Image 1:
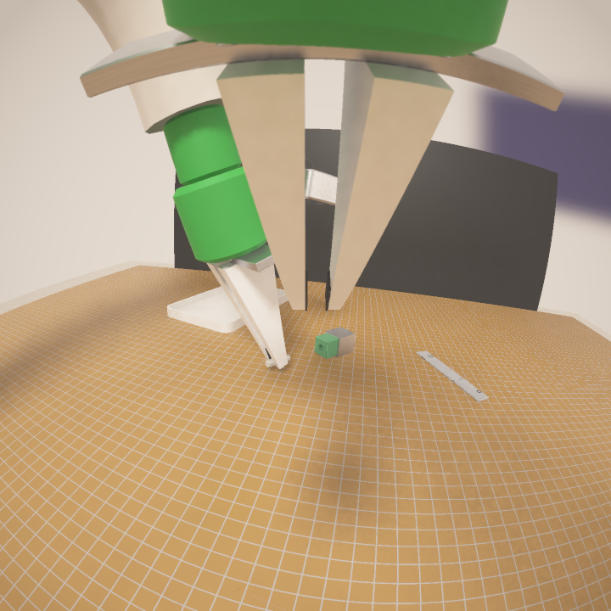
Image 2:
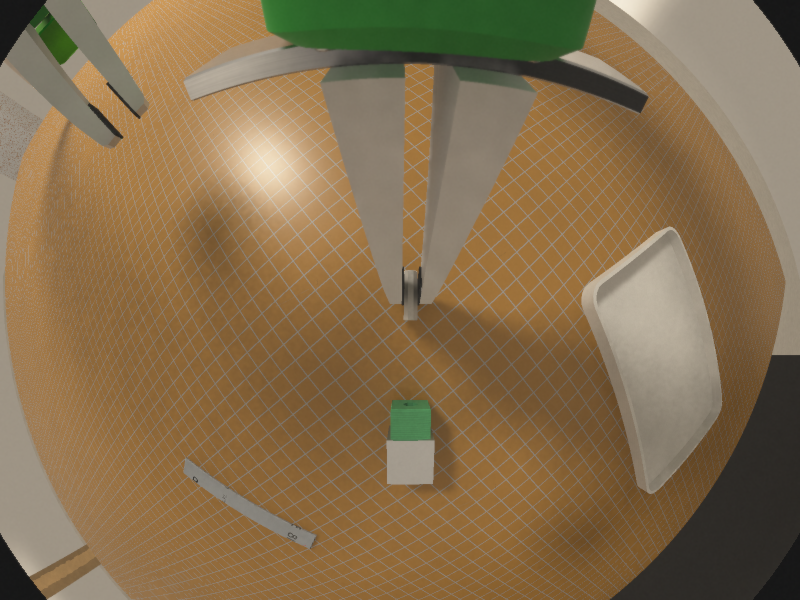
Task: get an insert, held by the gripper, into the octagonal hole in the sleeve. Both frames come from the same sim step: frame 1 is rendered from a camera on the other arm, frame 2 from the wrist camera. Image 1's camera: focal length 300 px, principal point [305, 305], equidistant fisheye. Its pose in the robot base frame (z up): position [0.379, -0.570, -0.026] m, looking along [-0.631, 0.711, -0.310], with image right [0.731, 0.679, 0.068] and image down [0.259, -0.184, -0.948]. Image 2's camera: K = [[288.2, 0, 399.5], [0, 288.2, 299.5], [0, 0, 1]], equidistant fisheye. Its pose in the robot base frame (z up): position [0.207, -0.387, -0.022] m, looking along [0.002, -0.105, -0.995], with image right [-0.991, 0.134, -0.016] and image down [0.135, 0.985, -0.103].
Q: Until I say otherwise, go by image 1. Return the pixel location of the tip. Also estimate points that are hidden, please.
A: [288, 357]

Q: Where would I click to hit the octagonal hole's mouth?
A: [320, 347]

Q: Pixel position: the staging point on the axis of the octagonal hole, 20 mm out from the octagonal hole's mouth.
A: [305, 352]

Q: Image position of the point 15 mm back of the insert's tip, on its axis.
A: [275, 361]

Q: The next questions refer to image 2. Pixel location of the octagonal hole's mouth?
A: [410, 404]

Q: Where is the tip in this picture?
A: [410, 320]

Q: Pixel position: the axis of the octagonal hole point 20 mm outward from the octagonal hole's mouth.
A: [410, 364]

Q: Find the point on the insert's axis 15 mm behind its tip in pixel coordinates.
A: [410, 289]

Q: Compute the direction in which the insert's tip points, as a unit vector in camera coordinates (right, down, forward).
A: [0.00, 0.99, -0.11]

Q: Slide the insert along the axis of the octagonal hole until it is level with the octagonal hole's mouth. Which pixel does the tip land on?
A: [410, 404]

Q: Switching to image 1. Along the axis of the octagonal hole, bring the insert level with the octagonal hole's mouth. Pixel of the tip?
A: [320, 347]

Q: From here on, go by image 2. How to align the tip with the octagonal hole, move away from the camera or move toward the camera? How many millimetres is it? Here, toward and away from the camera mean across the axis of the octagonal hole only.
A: 0.5 mm away
